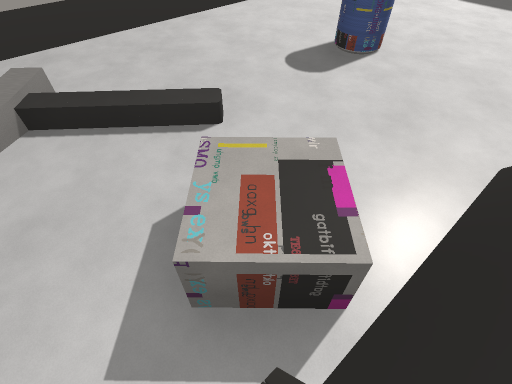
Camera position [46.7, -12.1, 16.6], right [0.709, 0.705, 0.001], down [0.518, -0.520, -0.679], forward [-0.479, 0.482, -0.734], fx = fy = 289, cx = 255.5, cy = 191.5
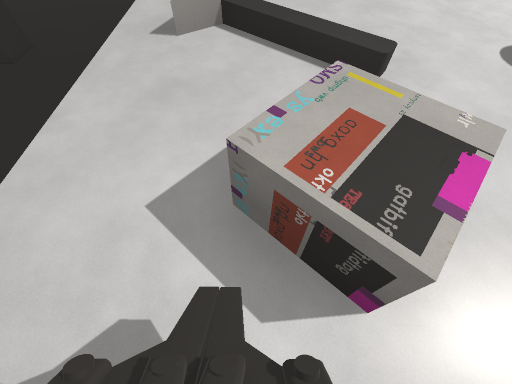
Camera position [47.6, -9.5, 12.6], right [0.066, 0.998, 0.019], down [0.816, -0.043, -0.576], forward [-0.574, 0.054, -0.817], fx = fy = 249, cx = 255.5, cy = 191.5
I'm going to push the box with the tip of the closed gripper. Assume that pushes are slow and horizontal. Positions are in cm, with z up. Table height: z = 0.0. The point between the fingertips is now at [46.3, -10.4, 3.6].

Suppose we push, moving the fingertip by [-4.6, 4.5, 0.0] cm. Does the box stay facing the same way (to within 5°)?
Yes

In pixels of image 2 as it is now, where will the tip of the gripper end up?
[324, 195]
